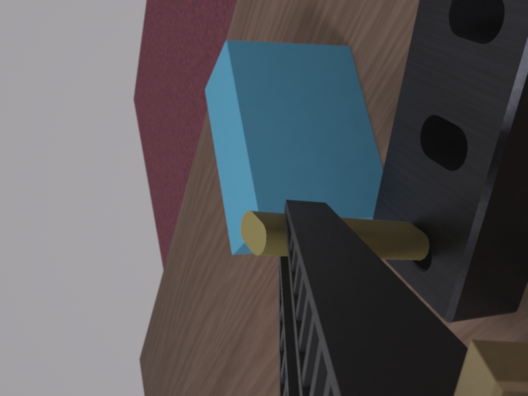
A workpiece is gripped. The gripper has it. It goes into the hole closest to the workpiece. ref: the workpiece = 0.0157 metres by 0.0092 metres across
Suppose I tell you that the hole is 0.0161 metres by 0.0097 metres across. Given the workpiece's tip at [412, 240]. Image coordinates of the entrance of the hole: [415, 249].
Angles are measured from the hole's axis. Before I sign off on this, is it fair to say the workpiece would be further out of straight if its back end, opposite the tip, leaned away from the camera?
No
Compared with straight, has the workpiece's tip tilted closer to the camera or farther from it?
Farther from the camera.
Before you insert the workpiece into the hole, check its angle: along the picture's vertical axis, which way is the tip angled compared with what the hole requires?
Down
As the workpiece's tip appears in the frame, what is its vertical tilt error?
Tip tilted down
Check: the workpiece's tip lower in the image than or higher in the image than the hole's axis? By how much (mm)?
2.8 mm higher
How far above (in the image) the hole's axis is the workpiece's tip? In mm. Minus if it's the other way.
2.8
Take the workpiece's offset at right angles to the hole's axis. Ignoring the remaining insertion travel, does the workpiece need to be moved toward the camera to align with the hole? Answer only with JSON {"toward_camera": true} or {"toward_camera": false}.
{"toward_camera": false}
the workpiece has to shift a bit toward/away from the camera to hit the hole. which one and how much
away, 2.0 mm
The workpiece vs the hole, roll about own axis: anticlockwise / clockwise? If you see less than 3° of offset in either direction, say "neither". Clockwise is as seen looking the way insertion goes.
neither
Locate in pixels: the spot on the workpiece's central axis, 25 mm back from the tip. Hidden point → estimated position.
[350, 237]
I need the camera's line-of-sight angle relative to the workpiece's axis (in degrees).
46
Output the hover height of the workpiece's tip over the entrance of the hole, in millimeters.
2.2
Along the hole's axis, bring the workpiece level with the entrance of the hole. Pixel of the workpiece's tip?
[418, 240]
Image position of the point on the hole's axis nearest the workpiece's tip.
[409, 249]
